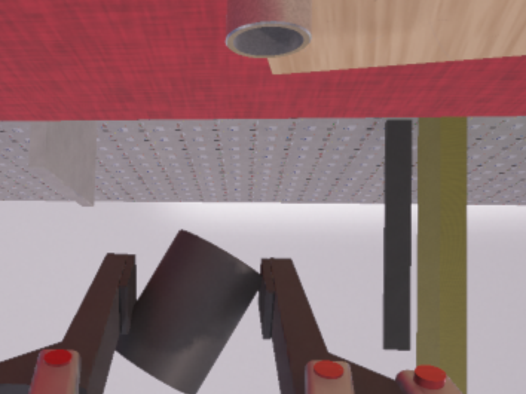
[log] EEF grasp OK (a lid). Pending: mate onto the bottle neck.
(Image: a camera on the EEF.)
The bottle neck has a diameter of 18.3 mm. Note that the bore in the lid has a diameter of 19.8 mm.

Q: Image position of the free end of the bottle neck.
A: (268, 42)
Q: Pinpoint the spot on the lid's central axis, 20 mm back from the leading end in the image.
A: (176, 329)
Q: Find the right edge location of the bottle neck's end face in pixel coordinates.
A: (311, 40)
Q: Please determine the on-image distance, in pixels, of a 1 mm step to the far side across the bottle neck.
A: 2.0
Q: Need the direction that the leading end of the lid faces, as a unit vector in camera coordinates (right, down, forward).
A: [0.52, -0.86, 0.00]
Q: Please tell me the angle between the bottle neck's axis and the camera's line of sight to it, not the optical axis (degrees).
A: 67°
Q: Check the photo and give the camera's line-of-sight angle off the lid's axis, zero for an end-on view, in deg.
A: 85°
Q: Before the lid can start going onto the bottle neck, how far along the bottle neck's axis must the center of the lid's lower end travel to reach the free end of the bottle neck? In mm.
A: 45.2 mm
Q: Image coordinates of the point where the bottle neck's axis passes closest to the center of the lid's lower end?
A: (262, 250)
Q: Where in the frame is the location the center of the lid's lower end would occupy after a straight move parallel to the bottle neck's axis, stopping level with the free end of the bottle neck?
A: (227, 60)
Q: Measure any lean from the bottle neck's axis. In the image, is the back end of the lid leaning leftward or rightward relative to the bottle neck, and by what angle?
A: Leftward, 29°
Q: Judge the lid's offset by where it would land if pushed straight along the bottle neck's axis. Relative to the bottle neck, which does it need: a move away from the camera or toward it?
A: toward
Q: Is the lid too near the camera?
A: No
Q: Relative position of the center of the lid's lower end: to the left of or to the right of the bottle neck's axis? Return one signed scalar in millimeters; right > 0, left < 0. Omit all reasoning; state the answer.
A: -8.8
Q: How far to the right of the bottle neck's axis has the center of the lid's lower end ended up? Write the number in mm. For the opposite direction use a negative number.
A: -8.8
